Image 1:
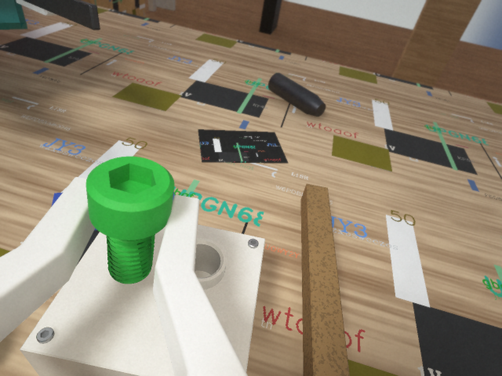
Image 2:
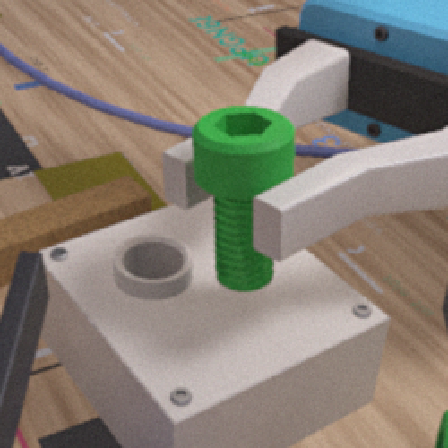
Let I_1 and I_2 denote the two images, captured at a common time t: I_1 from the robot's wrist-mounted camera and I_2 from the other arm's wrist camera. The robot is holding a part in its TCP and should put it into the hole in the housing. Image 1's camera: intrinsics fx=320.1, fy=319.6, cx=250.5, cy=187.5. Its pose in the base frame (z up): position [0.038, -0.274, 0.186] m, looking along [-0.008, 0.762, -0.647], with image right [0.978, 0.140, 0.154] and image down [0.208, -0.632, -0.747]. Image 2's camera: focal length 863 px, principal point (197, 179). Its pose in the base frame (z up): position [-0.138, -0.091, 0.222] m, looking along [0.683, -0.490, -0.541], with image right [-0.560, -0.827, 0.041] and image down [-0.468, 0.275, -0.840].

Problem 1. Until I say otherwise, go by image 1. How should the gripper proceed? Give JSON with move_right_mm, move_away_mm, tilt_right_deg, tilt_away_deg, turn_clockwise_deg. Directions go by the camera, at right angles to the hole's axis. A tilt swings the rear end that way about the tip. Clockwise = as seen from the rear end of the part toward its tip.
{"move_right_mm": 27.1, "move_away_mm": 4.4, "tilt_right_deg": -5, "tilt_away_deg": 0, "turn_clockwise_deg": 0}
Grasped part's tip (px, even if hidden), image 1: (130, 267)
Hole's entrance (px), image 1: (200, 258)
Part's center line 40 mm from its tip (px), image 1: (132, 189)
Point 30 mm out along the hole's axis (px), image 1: (204, 208)
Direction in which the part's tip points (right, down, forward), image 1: [-0.24, 0.75, 0.62]
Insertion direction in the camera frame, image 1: [-0.15, 0.75, 0.65]
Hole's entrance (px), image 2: (153, 256)
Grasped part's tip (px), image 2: (244, 275)
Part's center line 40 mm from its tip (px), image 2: (243, 141)
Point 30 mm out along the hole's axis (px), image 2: (154, 165)
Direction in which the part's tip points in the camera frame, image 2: [0.04, 0.87, 0.49]
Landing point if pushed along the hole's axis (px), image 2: (243, 288)
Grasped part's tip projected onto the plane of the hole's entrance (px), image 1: (131, 273)
